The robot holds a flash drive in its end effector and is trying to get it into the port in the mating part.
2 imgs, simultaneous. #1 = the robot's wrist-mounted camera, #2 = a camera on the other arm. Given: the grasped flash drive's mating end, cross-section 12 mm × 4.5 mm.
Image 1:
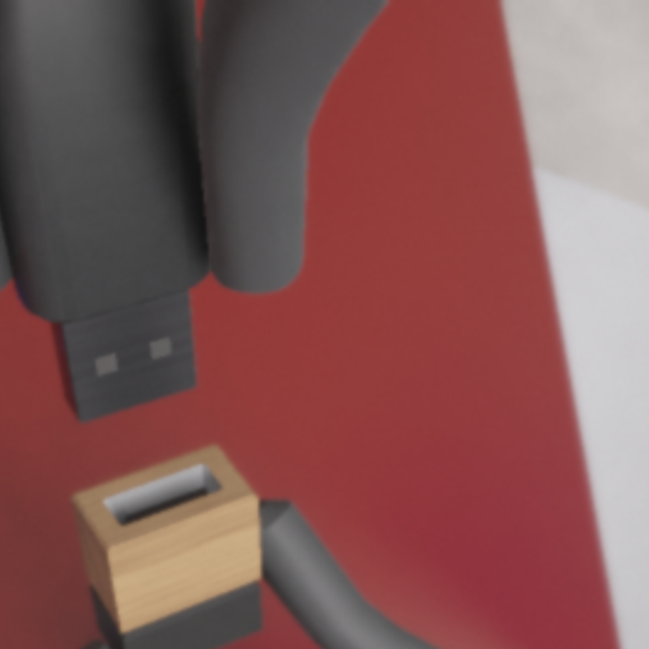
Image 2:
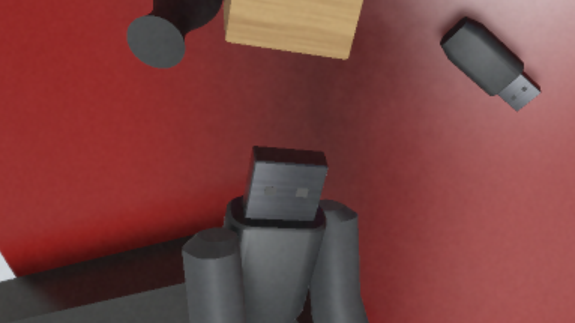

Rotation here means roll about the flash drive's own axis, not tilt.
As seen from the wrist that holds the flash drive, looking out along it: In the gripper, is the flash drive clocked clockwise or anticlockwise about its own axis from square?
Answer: anticlockwise
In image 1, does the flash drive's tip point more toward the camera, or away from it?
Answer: away
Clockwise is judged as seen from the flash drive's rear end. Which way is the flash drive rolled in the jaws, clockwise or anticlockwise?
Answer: anticlockwise
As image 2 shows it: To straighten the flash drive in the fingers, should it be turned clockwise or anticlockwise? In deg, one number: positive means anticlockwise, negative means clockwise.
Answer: 25
